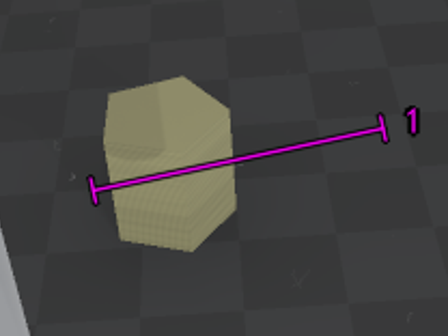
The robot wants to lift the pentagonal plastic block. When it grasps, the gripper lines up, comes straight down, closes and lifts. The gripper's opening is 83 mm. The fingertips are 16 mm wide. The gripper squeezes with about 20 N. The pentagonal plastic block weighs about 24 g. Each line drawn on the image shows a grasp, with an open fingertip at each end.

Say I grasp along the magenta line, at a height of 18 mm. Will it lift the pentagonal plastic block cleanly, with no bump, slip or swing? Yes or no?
Yes
